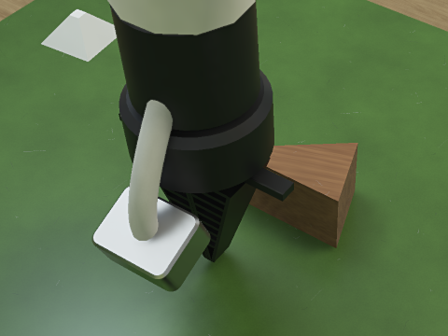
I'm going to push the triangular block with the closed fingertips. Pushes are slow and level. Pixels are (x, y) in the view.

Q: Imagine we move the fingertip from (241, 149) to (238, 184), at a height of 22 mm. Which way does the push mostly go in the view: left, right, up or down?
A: down

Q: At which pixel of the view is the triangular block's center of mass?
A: (307, 187)

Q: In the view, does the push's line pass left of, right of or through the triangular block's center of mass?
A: Left of it

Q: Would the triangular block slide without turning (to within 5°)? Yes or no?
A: No
